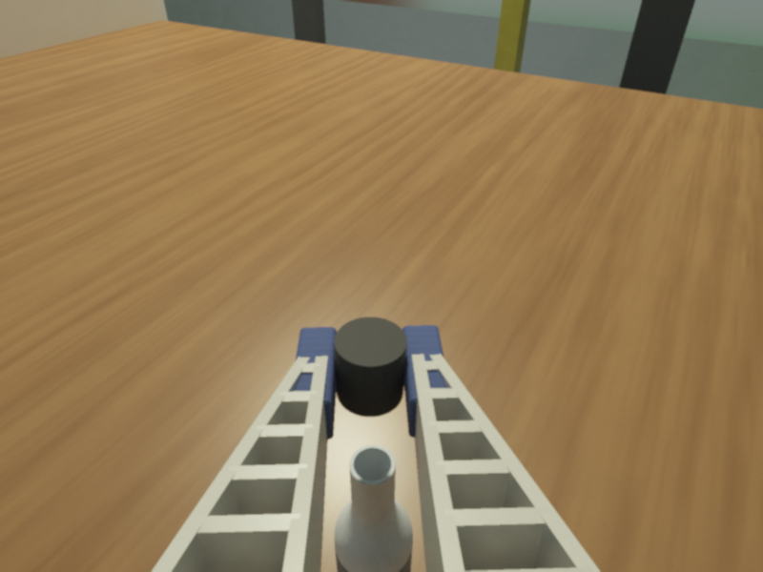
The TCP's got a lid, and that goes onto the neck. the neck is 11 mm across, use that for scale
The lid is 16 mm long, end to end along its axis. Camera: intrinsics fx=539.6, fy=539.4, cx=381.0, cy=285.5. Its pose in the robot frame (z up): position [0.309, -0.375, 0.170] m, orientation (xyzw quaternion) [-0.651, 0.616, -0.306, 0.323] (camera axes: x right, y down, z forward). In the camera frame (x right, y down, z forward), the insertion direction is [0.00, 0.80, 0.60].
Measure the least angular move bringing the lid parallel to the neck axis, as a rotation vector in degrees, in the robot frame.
[-1, 0, 0]

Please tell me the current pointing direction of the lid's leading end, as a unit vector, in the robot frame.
[0.00, 0.02, -1.00]

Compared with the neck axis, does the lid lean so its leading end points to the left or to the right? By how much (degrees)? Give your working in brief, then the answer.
Leading end at x=370, y=391
10 mm back along its center line: x=370, y=359
If it were straight, that would be at x=369, y=359
The difference has a component of 0.9 px to the right
At about 4.72 px/mm, that's 0.9 / 4.72 = 0.2 mm
Its back end leans asin(0.2 / 10) = 1° that way, so its leading end points to the left
So: Left, 1°

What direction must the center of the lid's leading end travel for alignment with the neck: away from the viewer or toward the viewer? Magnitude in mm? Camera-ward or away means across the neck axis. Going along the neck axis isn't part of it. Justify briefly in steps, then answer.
Leading end at x=370, y=391, neck at x=372, y=463
Gap along the axis ≈ 19.2 mm
Pushed straight on, it lands at x=370, y=444
Its miss has a component of 19.1 px away from the viewer
Scale that way ≈ 3.54 px/mm
Offset = 19.1 / 3.54 = 5.4 mm
So: Toward, 5.4 mm

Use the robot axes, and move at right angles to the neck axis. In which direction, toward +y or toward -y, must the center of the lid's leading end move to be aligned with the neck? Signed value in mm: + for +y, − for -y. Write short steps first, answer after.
Move to the right ≈ 0.3 mm, along [0.08, -1.00, 0.00]
Move away from the viewer ≈ -5.4 mm, along [1.00, 0.08, 0.00]
y: 0.3 × -1.0 + -5.4 × 0.08 = -0.7 mm
So: -0.7

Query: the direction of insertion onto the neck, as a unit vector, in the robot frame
[0.00, 0.00, -1.00]

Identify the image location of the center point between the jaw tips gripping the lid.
x=369, y=343

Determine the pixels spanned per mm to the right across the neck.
4.2

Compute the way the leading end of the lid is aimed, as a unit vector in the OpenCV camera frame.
[-0.02, 0.80, 0.60]
